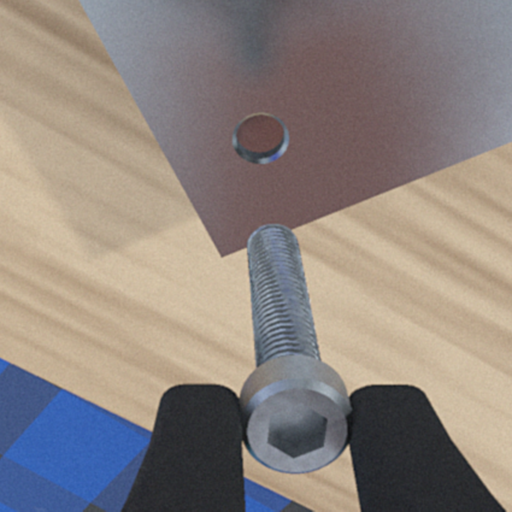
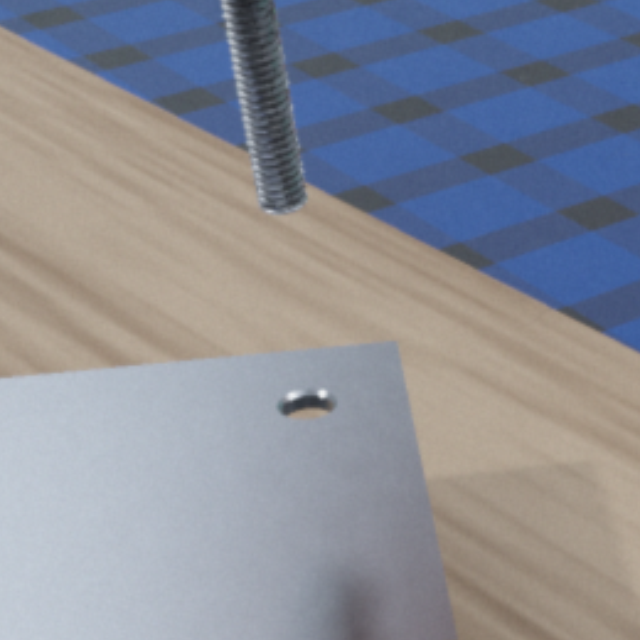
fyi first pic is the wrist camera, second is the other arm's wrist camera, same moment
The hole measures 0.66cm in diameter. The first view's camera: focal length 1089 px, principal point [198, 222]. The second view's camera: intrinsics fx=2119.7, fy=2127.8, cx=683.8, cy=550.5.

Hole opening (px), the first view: [260, 138]
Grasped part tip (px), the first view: [272, 246]
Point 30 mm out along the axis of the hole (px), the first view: [272, 258]
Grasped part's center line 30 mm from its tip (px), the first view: [291, 390]
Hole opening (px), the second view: [307, 404]
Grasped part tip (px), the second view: [283, 203]
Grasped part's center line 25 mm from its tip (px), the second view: [249, 8]
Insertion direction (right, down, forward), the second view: [0.00, 0.83, 0.55]
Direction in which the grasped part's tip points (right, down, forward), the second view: [0.03, 0.76, 0.65]
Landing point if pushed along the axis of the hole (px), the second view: [305, 403]
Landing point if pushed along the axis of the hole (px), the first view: [262, 139]
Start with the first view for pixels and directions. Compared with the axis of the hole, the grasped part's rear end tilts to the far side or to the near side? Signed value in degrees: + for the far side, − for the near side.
-7
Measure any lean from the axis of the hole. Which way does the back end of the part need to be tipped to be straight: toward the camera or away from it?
The back end needs to be tipped away from the camera.
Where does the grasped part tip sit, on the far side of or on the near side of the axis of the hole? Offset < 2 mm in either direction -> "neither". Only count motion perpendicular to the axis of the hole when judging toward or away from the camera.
neither
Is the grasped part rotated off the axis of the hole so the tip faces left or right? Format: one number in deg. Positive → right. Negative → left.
-1
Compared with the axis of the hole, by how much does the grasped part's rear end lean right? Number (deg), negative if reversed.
1
